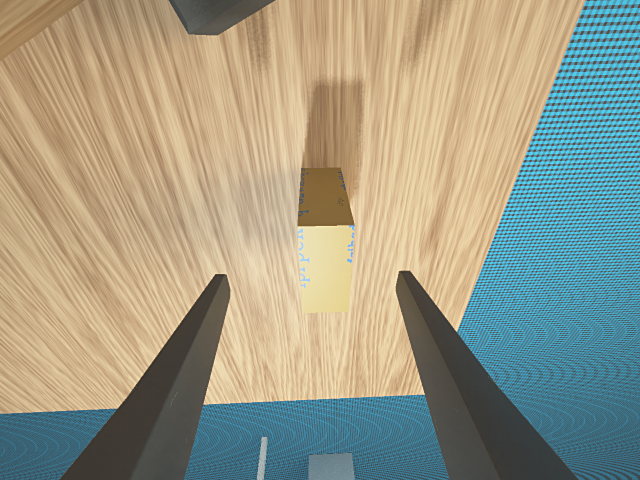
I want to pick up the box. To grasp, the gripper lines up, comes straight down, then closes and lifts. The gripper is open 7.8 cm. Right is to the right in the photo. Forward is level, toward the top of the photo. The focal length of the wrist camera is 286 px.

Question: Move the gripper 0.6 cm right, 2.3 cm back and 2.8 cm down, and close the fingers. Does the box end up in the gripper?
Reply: No

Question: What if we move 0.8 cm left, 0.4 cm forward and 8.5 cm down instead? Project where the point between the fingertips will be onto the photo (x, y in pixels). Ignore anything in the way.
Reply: (301, 192)

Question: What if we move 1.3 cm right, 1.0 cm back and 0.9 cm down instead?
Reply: (339, 283)

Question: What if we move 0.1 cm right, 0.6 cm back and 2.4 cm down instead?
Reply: (314, 257)

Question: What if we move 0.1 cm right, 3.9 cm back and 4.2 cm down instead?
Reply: (315, 280)

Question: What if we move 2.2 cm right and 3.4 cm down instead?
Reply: (351, 238)

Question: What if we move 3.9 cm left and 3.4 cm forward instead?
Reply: (211, 220)

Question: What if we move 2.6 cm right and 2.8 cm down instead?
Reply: (361, 244)

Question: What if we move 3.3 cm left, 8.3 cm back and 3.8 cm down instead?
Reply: (269, 329)
